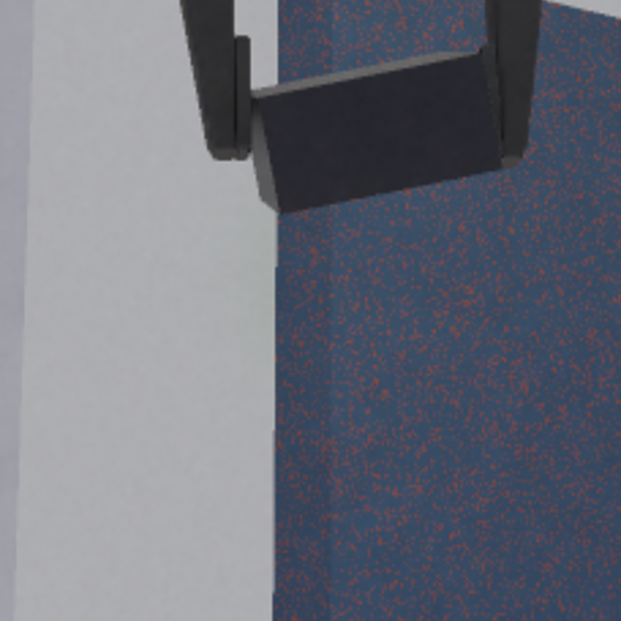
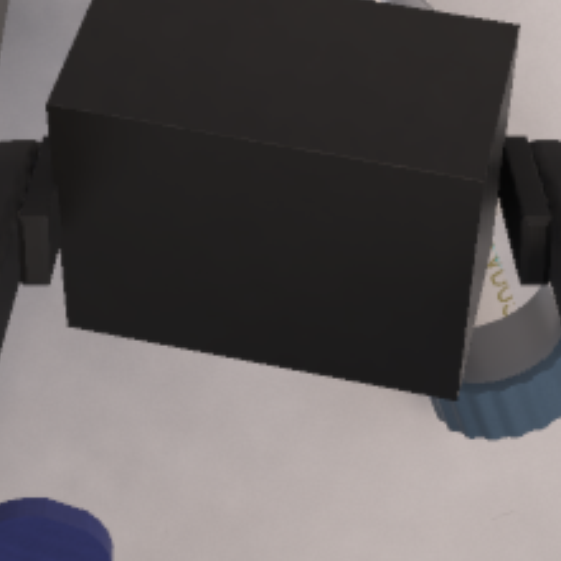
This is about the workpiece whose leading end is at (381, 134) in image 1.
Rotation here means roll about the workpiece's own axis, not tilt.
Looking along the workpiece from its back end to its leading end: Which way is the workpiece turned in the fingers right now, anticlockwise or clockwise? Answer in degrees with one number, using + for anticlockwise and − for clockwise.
-13
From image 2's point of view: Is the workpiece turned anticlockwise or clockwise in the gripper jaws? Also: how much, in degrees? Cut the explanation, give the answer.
Clockwise, 13 degrees
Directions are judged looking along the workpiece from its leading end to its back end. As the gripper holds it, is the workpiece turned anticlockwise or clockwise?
Anticlockwise
